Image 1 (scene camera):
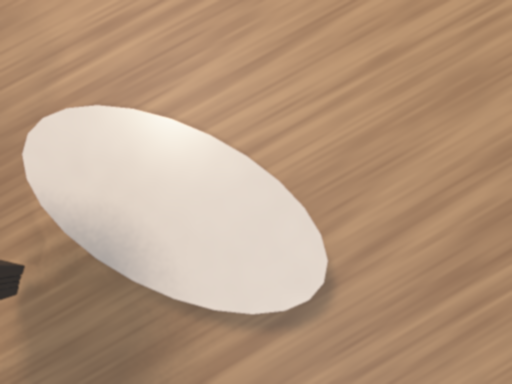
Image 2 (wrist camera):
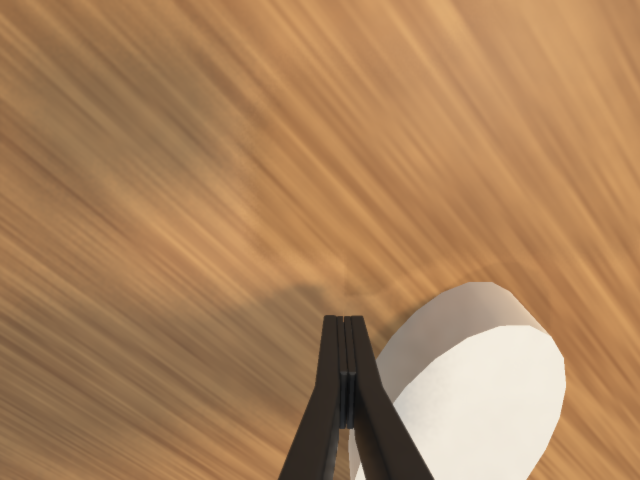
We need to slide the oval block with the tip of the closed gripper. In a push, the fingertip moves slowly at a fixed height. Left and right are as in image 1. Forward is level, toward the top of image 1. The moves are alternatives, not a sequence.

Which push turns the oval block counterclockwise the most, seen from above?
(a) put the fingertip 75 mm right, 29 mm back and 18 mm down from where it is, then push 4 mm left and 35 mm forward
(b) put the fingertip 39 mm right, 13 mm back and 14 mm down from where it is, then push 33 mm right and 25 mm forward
(b)
